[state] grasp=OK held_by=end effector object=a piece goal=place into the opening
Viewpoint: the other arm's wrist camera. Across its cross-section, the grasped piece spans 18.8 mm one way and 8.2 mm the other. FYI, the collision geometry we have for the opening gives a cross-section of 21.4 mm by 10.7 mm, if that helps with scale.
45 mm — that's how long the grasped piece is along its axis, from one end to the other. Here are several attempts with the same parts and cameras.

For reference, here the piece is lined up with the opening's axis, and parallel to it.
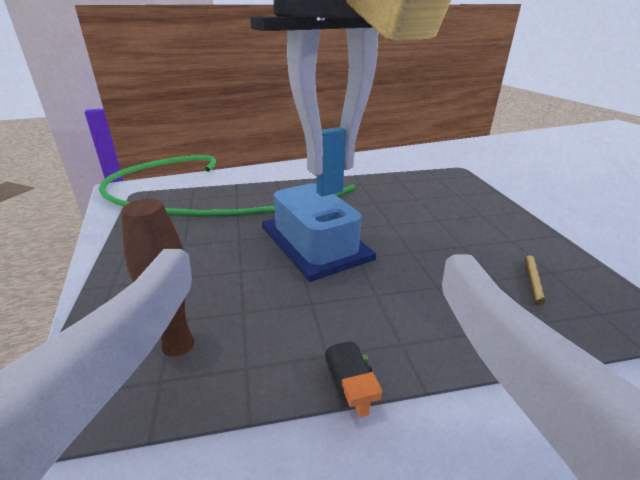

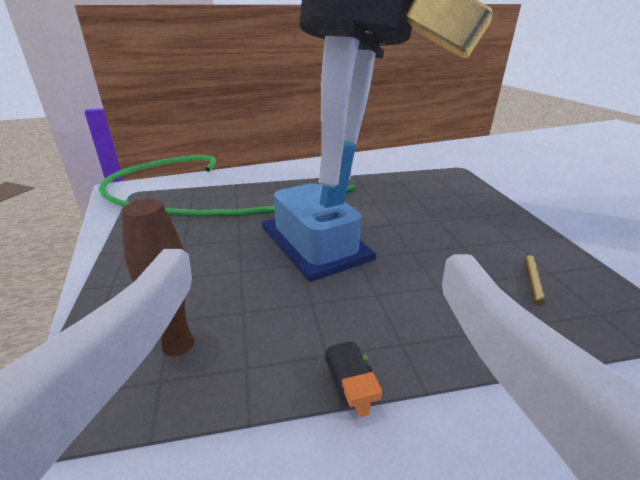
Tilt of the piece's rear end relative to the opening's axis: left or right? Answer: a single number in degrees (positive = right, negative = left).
8
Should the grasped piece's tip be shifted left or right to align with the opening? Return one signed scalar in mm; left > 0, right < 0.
1.6
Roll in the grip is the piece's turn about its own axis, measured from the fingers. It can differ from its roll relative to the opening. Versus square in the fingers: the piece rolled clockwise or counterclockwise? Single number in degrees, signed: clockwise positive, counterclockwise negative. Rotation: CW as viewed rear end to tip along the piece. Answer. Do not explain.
27
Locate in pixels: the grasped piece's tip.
[331, 204]

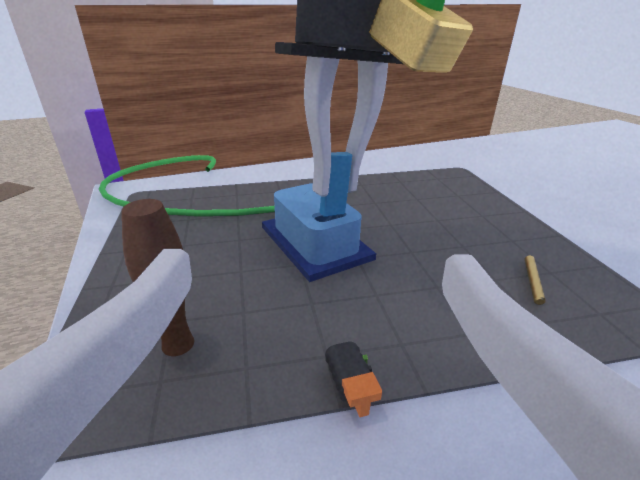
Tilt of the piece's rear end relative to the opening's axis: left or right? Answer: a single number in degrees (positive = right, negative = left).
4
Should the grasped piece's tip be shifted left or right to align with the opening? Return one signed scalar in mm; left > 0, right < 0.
2.1
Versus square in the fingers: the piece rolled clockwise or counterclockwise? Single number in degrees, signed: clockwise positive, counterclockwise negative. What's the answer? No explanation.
6
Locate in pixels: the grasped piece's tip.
[332, 213]

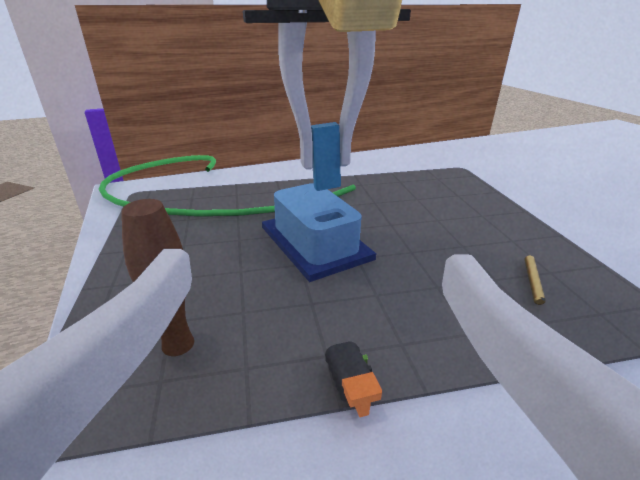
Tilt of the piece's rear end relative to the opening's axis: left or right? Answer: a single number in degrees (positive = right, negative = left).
-4
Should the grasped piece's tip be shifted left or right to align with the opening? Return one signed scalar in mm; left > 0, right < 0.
-1.9
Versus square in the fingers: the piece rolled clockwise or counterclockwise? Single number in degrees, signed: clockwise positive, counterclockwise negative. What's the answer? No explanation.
-3
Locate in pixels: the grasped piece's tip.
[327, 187]

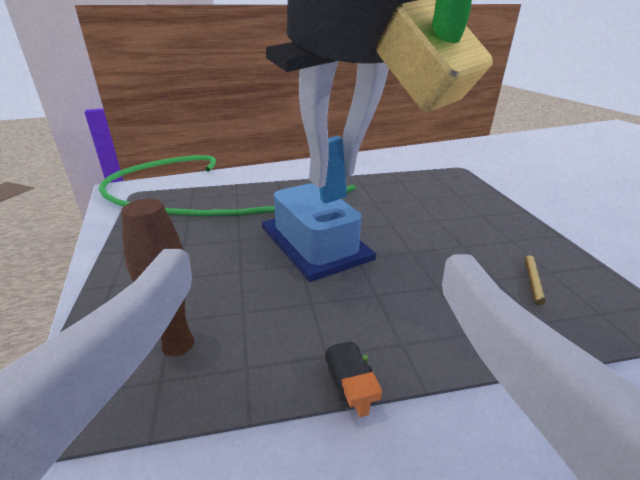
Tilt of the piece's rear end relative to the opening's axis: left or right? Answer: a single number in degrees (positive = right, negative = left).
-6
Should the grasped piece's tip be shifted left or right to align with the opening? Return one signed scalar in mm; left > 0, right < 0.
3.0
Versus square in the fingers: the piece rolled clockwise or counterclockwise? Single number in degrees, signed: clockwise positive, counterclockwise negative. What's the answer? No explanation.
12
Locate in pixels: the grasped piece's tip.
[333, 198]
